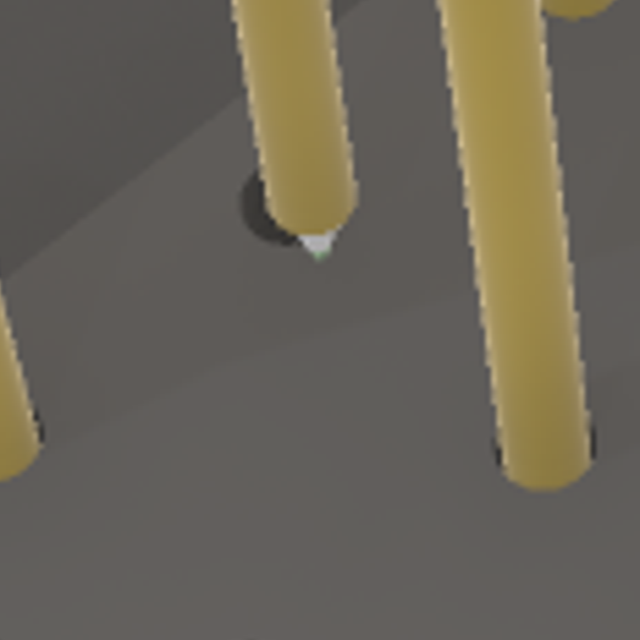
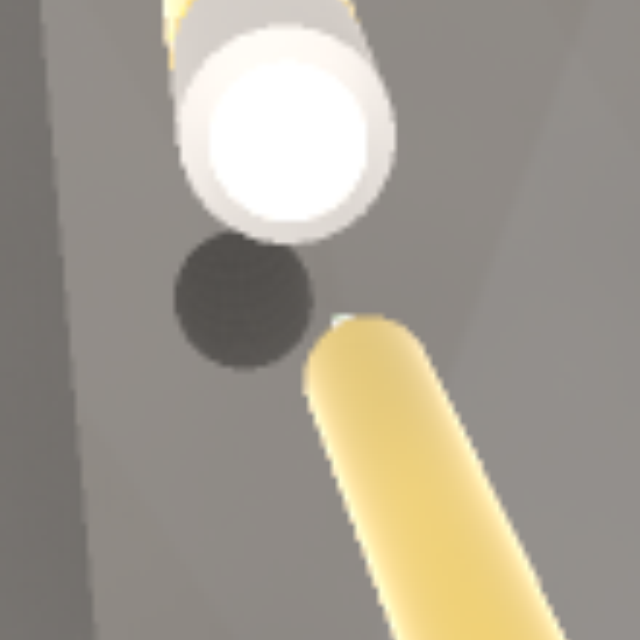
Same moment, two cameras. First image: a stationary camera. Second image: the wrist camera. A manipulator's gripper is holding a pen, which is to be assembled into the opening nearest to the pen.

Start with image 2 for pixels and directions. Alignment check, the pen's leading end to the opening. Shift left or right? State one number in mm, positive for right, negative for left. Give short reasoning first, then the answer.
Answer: Leading end at (342, 318), opening at (243, 299)
Gap along the axis ≈ 0.1 mm
Pushed straight in, it lands at (342, 318)
Its miss has a component of 92.7 px right
Scale that way ≈ 16.29 px/mm
Offset = 92.7 / 16.29 = 5.7 mm
Answer: -5.7
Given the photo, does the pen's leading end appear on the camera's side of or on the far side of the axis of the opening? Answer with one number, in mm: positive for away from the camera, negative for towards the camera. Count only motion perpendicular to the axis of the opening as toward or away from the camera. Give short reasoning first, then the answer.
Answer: Image 2: leading end at (342, 318), opening at (243, 299)
Image 1: leading end at (321, 255), opening at (289, 201)
Let g be the gap along the axis, d the offset away from image 2's camera, and s the offset to the right in image 2
s ≈ 5.7 mm
In image 2 it looks 2.0 mm out along the axis: 0.28 g + 0.96 d - 0.04 s = 2.0
In image 1 it looks -5.0 mm out along the axis: 0.5 g - 0.54 d - 0.68 s = -5.0
Solving: g = 0.2 mm, d = 2.3 mm
Answer: 2.3
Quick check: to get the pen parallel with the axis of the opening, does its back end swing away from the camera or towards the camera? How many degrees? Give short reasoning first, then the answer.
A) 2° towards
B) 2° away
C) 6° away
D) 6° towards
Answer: If it were straight, the pen would be seen about 17° from end-on
It's seen about 19° from end-on
Its back end leans 19 - 17 = 2° away from the camera, so its leading end points towards the camera
Answer: A
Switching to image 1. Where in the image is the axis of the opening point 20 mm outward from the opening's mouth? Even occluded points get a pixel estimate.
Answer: (267, 83)
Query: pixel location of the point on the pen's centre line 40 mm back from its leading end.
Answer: (286, 38)
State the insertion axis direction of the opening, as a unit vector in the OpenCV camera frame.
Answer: [-0.01, 0.53, 0.85]
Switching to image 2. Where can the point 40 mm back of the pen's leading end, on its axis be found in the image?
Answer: (449, 571)
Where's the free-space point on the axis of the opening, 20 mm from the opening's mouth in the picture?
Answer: (260, 402)
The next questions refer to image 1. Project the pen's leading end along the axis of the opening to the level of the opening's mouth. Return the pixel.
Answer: (321, 256)
